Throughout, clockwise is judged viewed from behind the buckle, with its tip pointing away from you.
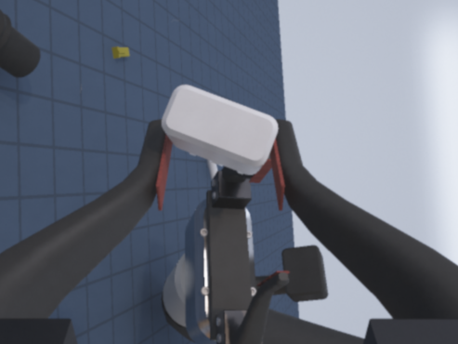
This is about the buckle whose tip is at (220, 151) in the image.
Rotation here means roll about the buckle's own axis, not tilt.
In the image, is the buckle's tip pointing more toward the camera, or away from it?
Away
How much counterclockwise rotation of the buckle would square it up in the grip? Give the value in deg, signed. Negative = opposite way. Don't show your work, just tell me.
+21
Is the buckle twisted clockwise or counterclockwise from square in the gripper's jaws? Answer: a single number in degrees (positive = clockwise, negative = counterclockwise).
+21
